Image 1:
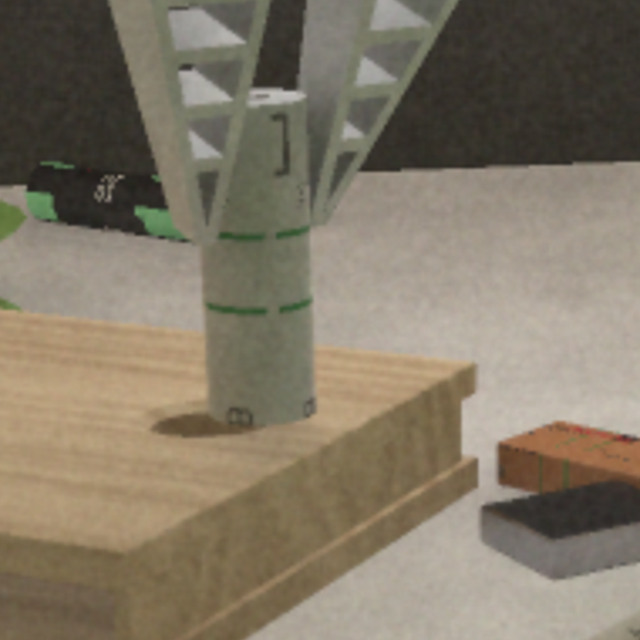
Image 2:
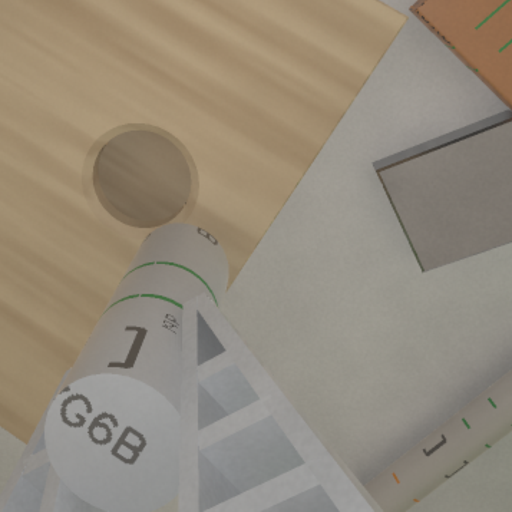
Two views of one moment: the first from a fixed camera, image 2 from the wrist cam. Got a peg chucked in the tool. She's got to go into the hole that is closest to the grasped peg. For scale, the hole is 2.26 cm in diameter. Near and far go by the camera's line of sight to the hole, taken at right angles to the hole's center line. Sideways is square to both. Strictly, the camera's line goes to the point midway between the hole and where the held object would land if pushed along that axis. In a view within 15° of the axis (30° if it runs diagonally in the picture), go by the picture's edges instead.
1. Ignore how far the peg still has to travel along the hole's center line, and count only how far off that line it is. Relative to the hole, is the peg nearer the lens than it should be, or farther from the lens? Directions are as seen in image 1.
Nearer
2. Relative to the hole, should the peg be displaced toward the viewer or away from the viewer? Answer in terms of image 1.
Away from the viewer
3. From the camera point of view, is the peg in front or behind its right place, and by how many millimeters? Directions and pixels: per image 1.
In front, 16.9 mm
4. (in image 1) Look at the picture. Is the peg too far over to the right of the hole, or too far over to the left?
right
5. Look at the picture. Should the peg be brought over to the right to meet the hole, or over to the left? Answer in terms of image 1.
left
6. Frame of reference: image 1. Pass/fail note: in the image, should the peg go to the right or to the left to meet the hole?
To the left
